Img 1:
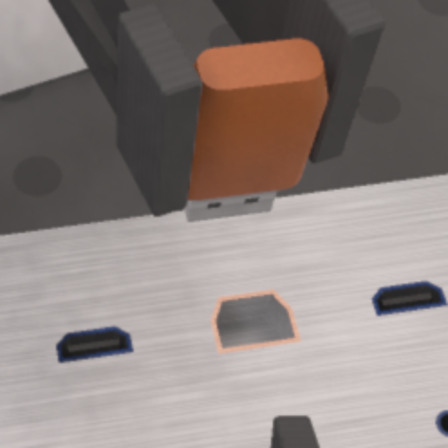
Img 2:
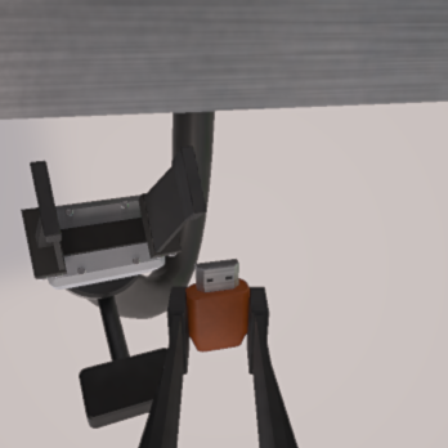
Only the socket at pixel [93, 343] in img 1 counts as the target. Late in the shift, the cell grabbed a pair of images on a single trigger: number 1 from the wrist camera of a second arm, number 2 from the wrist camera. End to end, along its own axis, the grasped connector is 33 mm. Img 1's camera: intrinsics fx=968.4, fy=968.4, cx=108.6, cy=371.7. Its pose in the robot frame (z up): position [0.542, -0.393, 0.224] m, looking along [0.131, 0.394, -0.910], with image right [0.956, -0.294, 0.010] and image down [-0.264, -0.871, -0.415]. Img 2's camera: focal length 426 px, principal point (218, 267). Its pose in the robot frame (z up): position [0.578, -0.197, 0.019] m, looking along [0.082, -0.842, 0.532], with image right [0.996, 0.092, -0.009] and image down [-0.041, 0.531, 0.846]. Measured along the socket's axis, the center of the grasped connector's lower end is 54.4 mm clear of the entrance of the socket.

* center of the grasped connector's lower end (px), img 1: (226, 206)
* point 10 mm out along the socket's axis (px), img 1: (93, 322)
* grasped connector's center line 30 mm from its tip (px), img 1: (256, 81)
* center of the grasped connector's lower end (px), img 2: (217, 264)
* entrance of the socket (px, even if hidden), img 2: (132, 84)
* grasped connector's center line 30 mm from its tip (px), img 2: (218, 335)
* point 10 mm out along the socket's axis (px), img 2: (136, 128)
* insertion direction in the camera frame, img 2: [0.01, -0.85, -0.53]
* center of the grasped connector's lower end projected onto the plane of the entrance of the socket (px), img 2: (219, 78)
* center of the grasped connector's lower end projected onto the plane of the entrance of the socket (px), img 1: (196, 350)
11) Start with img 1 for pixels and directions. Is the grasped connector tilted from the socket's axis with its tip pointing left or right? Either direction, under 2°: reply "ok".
ok
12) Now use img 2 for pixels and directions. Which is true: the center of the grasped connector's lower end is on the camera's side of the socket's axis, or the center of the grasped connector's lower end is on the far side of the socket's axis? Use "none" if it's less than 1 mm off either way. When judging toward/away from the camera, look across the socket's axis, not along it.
far side
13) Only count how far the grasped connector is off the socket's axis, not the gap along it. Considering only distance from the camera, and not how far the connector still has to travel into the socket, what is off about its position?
It is too far from the camera
